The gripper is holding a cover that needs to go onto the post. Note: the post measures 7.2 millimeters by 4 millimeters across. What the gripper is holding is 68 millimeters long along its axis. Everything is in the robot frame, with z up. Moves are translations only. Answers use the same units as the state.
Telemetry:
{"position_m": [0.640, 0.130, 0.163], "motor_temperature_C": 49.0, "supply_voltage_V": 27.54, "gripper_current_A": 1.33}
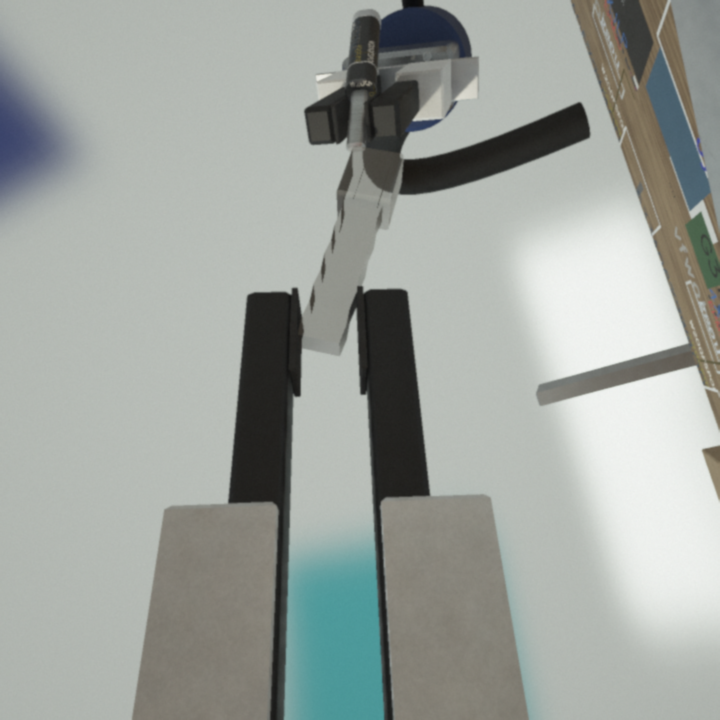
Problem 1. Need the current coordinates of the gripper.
[0.640, 0.130, 0.163]

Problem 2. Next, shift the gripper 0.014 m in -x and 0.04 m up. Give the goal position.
[0.626, 0.130, 0.203]
